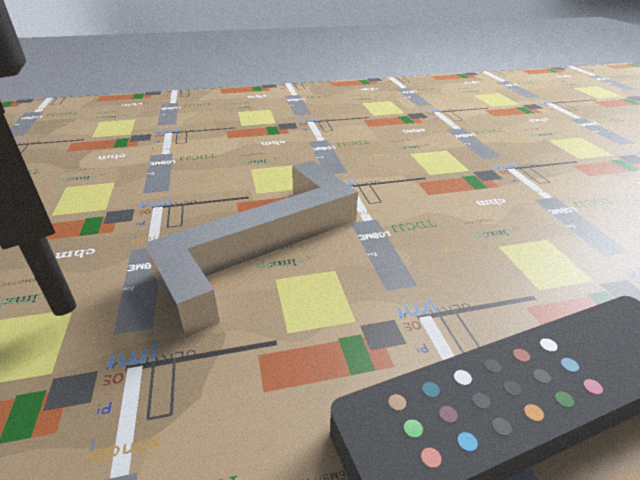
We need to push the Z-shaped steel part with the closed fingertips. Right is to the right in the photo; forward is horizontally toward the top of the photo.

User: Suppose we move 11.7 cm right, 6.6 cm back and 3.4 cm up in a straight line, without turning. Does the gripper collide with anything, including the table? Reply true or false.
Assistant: false
